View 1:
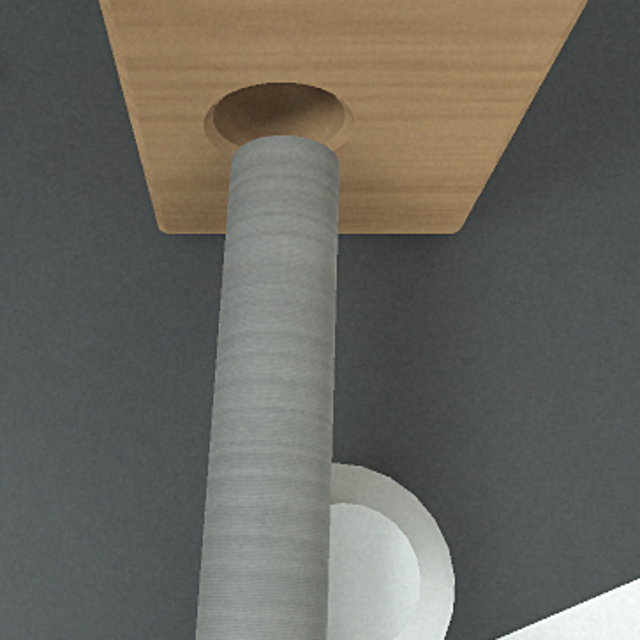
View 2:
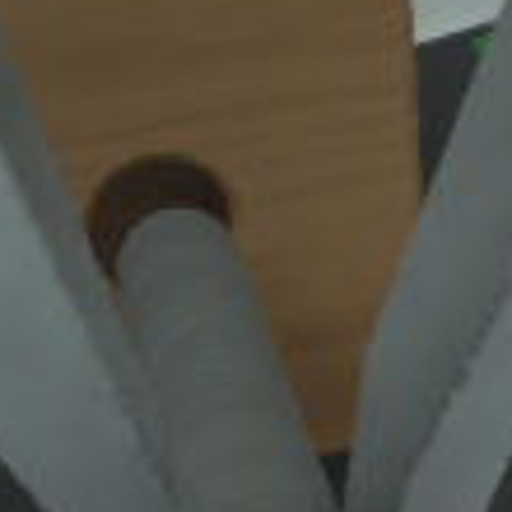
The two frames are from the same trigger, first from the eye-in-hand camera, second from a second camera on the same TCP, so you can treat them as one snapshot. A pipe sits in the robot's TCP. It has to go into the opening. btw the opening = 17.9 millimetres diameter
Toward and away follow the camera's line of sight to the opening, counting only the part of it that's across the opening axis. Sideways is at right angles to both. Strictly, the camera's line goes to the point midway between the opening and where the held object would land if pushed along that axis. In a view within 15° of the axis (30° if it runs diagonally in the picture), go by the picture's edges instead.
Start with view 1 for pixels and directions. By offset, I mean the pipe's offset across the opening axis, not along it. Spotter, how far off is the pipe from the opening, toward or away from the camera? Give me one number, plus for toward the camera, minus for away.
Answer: -2.8 mm
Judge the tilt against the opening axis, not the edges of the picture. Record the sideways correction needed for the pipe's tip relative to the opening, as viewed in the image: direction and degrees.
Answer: Left, 3°
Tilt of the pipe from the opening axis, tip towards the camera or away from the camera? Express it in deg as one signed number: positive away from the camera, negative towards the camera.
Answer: 2
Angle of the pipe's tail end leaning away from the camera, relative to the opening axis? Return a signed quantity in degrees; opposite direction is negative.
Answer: -2
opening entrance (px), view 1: (278, 127)
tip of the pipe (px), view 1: (285, 166)
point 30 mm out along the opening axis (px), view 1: (279, 337)
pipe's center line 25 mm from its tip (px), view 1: (276, 336)
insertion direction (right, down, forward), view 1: [0.01, -0.96, 0.29]
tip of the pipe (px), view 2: (178, 268)
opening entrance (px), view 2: (162, 235)
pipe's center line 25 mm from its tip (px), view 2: (201, 348)
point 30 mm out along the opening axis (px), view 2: (203, 334)
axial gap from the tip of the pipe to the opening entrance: 4.4 mm
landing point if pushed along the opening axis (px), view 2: (173, 255)
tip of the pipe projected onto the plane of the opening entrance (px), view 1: (284, 138)
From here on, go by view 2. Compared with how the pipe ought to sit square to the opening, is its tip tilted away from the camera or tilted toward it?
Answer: Away from the camera
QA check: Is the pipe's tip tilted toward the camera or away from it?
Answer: The tip is tilted 3° away from the camera.
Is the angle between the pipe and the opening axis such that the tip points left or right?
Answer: right
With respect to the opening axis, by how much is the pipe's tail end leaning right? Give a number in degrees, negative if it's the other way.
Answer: -2
